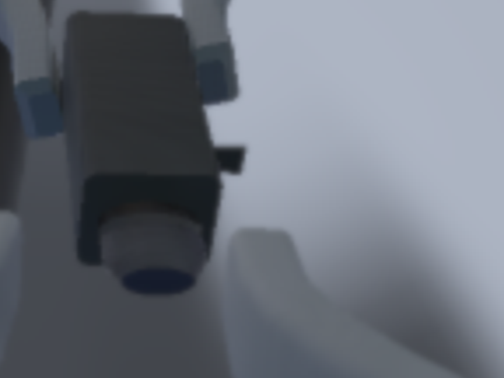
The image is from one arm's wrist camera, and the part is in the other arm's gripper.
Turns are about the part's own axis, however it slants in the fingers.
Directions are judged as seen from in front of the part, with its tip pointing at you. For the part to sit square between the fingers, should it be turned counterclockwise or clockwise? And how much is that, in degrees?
counterclockwise, 15°
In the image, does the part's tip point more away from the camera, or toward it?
toward
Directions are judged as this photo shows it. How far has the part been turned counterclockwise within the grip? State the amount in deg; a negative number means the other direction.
-15
